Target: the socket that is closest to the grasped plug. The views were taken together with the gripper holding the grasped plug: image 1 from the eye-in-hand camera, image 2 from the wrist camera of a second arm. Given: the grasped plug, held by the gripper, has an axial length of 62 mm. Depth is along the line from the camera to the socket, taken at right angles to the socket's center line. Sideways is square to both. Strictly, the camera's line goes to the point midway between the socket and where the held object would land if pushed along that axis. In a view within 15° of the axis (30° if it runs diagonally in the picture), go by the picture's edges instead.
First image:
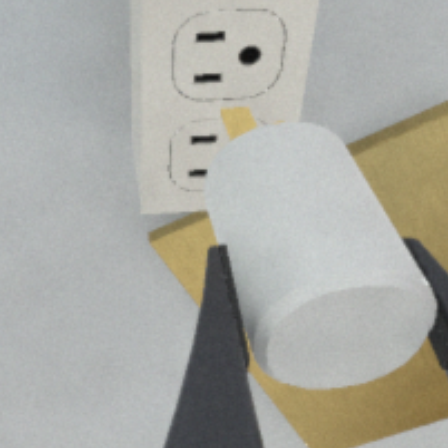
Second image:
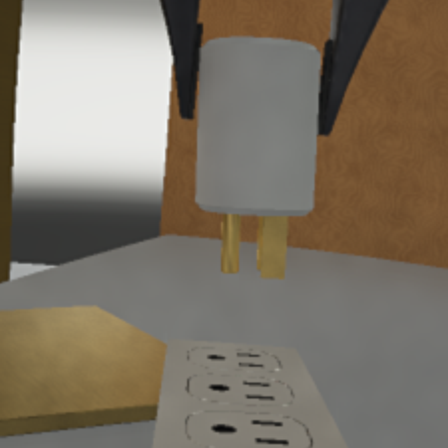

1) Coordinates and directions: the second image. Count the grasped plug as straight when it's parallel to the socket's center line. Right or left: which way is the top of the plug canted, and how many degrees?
Left, 2 degrees

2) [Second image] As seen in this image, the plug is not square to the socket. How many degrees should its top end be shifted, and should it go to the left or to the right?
2 degrees, to the right

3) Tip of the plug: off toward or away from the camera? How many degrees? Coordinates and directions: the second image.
Away, 2°

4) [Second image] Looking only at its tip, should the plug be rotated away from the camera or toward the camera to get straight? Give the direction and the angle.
Toward the camera, 2°

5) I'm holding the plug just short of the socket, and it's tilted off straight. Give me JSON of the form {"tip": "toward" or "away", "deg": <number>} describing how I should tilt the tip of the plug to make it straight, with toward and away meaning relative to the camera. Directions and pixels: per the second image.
{"tip": "toward", "deg": 2}
